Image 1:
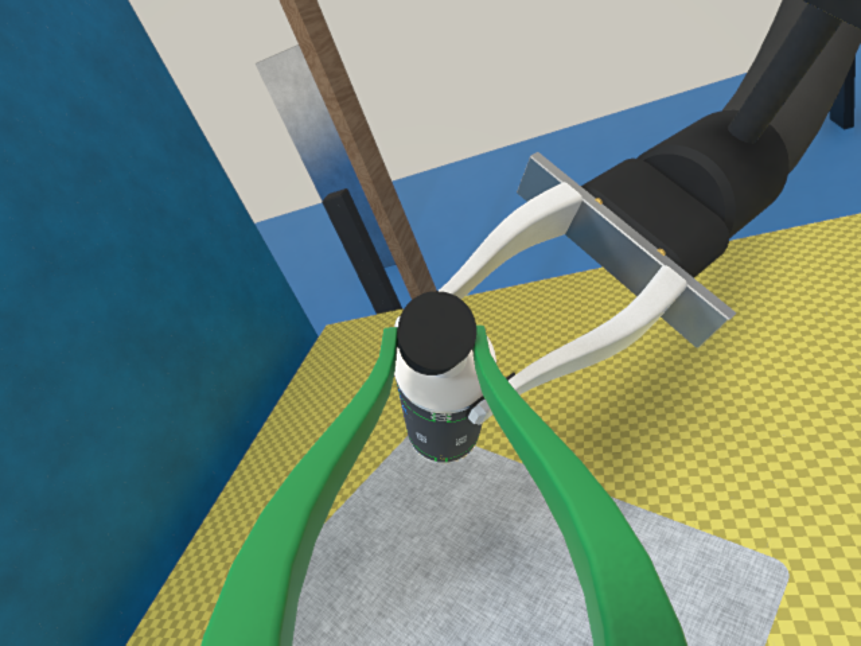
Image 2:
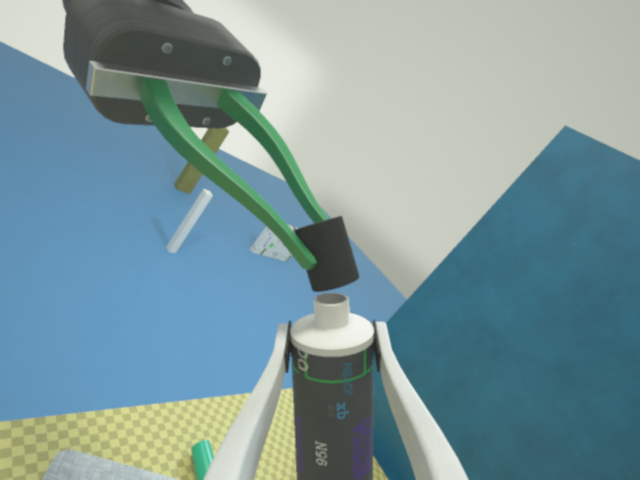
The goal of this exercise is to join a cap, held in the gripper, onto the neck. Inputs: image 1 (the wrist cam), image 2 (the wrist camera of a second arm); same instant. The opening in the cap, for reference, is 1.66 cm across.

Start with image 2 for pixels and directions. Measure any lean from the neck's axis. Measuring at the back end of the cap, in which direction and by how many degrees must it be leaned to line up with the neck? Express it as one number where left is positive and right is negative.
-15°
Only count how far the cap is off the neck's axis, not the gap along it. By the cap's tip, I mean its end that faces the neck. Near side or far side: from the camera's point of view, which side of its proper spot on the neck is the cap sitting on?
Far side
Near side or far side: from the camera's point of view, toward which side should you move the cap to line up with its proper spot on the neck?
Near side
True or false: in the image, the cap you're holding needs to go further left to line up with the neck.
True
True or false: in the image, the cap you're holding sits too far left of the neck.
False
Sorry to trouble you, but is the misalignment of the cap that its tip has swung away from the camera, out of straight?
No
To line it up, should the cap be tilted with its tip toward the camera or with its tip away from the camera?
Tilt it 8° with its tip away from the camera.
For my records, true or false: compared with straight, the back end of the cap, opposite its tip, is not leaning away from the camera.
False
